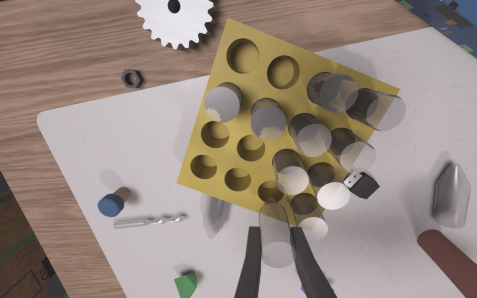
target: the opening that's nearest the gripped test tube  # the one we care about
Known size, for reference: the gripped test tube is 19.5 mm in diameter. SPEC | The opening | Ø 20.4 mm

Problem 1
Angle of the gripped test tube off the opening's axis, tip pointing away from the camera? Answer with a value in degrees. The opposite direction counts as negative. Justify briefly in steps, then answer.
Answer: Tip at [270, 200]
50 mm back along its center line: [278, 252]
If it were straight, that would be at [276, 250]
The difference has a component of 2.2 px away from the camera
At about 1.4 px/mm, that's 2.2 / 1.4 = 1.6 mm
Its rear end leans asin(1.6 / 50) = 2° that way, so its tip points towards the camera
Answer: -2
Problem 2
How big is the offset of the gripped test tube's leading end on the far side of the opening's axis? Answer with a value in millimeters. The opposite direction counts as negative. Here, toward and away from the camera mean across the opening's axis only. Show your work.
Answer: Tip at [270, 200], opening at [271, 192]
Gap along the axis ≈ 1.9 mm
Pushed straight in, it lands at [270, 198]
Its miss has a component of 6.5 px away from the camera
Scale that way ≈ 1.12 px/mm
Offset = 6.5 / 1.12 = 5.8 mm
Answer: 5.8
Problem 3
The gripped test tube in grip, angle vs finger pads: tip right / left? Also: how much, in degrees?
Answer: 0°
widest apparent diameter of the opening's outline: 27 px
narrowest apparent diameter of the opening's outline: 23 px
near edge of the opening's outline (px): [269, 180]
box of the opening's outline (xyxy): [257, 180, 284, 203]
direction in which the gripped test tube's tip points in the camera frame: [0.05, -0.38, 0.93]
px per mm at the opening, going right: 1.3
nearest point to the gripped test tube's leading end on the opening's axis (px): [271, 193]
